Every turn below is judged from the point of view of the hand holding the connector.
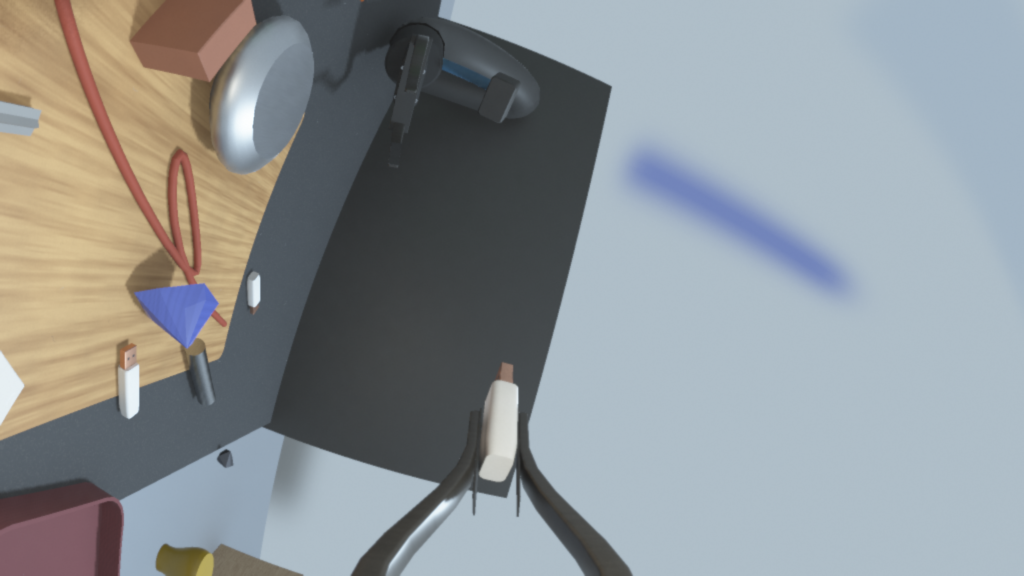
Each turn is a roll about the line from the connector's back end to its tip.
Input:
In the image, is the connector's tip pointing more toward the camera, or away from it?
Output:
away

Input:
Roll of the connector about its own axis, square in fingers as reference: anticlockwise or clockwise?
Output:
clockwise

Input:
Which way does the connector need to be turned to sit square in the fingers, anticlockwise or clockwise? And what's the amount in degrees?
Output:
anticlockwise, 15°
